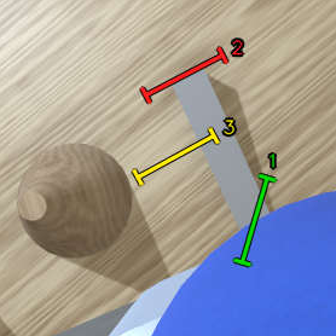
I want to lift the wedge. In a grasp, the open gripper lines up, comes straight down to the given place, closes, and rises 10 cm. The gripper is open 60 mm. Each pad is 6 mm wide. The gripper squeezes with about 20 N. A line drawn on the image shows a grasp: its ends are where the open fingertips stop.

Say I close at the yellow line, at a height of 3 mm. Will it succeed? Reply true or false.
false
